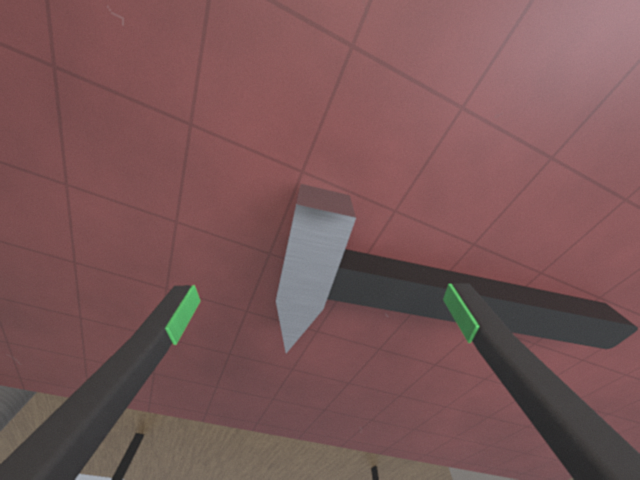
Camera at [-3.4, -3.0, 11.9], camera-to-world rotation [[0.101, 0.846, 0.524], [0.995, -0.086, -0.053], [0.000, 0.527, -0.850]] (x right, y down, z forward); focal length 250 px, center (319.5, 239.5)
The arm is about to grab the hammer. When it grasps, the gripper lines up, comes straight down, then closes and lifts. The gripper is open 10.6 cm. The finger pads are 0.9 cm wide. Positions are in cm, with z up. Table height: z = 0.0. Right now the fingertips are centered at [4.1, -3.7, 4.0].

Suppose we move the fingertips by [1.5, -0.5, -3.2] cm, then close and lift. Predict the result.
A finger hits the hammer on the way in.
